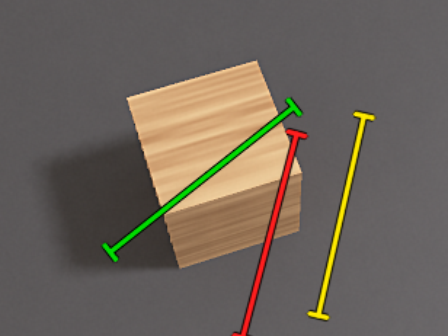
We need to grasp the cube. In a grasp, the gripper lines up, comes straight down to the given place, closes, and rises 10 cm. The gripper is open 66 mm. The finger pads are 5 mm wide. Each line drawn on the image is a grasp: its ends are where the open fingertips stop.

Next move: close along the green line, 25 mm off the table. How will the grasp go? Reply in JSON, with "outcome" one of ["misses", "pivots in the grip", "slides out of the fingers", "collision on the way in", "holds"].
{"outcome": "holds"}
